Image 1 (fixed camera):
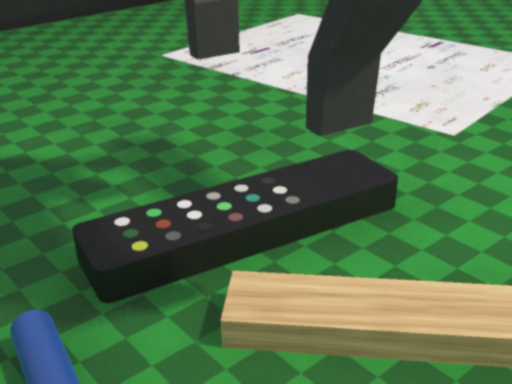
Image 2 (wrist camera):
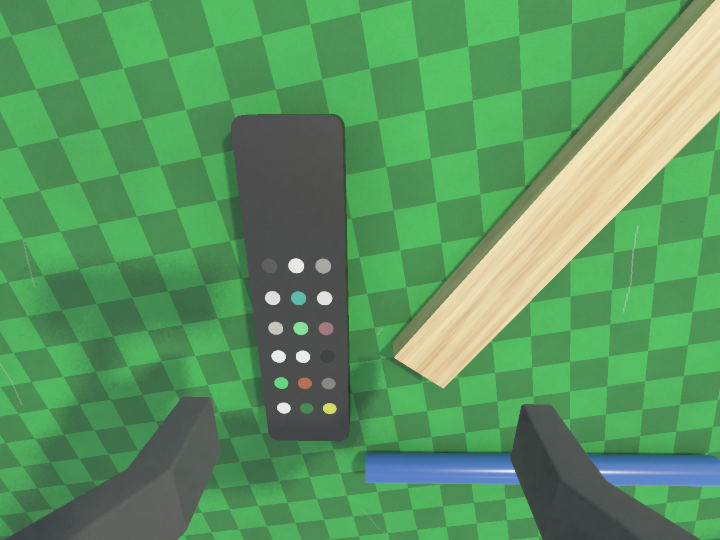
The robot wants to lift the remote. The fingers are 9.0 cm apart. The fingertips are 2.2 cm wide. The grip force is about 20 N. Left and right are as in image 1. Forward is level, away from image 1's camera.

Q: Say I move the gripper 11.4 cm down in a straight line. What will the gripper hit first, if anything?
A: The remote
